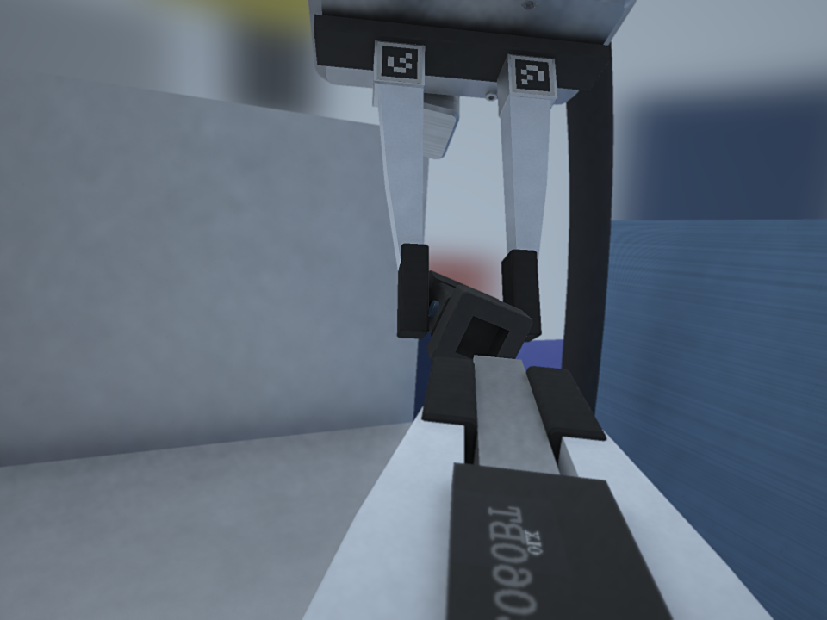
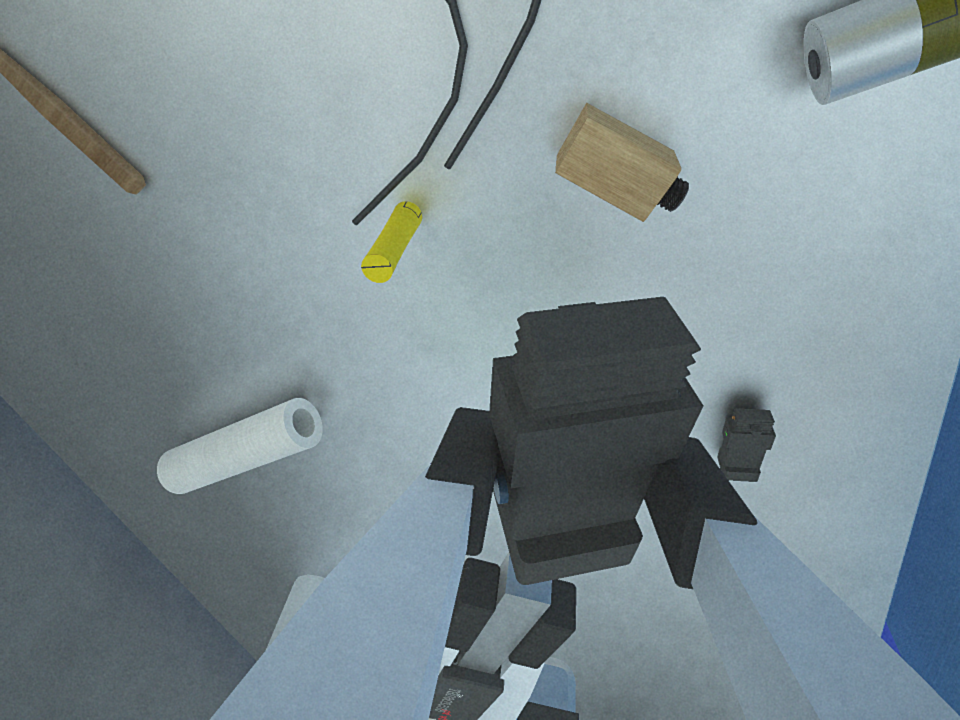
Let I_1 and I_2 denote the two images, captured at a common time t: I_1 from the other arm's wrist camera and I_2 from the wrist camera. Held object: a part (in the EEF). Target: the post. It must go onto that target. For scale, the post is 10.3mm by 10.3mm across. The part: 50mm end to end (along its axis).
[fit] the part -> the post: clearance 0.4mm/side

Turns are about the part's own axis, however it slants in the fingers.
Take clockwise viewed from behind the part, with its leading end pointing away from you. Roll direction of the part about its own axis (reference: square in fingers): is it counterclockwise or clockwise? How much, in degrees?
Counterclockwise, 20 degrees
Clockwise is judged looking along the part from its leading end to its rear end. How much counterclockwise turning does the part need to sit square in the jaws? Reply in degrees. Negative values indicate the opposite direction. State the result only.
20
